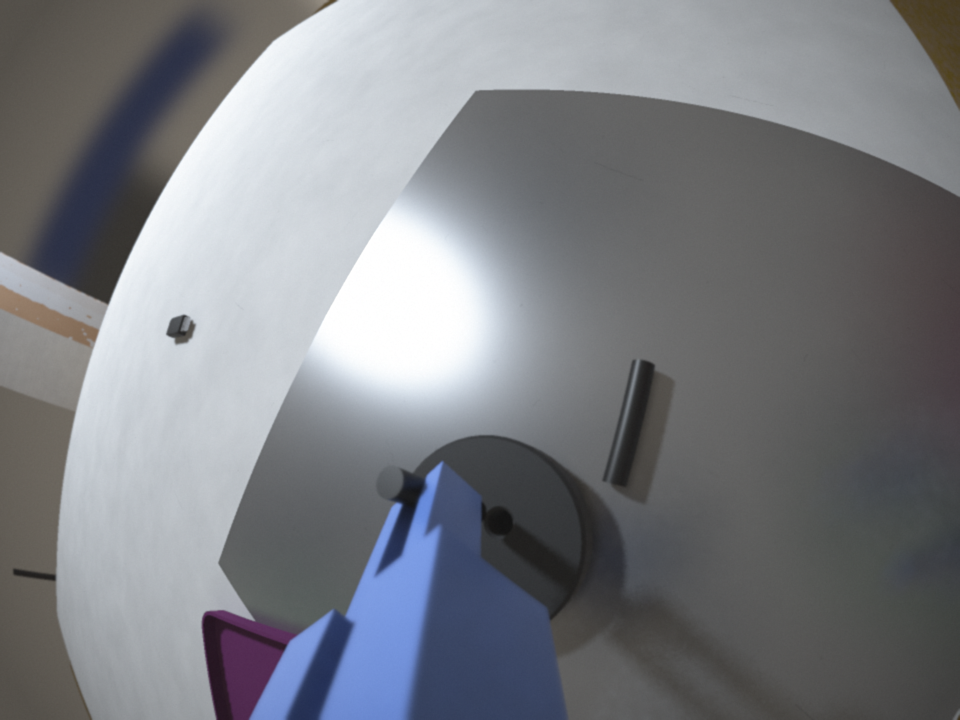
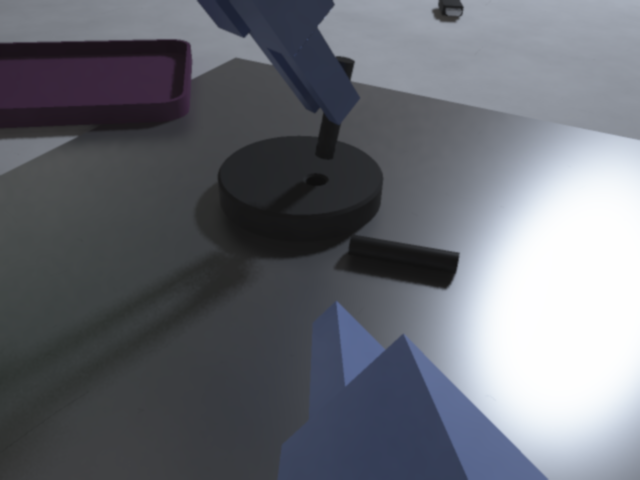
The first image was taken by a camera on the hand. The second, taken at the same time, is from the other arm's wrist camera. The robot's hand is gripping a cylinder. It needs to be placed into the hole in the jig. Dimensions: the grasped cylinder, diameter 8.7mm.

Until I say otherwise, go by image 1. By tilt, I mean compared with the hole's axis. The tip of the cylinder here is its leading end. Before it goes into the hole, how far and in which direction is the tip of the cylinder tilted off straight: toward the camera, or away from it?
2° toward the camera
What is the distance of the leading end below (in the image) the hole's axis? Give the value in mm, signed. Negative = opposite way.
-4.0
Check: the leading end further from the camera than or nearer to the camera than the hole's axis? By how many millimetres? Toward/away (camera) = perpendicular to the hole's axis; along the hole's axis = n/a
4.1 mm further
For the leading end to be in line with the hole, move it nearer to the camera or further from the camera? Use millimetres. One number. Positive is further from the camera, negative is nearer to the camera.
-4.1
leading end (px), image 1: (474,512)
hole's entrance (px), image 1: (499,522)
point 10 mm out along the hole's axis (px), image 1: (486,523)
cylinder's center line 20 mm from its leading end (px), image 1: (441,500)
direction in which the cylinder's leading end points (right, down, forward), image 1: [0.46, 0.45, 0.77]
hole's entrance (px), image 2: (316,179)
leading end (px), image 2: (324,155)
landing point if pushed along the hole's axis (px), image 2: (323,174)
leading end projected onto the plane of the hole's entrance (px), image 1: (487,511)
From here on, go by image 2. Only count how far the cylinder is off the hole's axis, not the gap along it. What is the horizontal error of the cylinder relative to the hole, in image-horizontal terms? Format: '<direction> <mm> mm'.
right 3.4 mm
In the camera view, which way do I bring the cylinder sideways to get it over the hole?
To the left
